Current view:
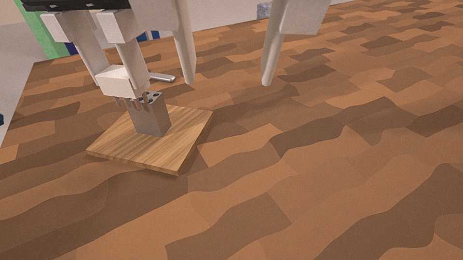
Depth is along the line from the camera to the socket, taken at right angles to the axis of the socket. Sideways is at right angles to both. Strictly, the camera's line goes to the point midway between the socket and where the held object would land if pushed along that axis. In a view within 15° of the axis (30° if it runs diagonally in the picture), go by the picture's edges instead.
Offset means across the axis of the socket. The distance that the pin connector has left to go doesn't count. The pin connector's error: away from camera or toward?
Toward the camera.
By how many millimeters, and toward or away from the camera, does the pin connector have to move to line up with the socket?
10.7 mm away from the camera.
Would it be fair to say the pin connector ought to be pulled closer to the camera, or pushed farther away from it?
pushed
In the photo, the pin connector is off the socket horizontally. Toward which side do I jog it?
The right side
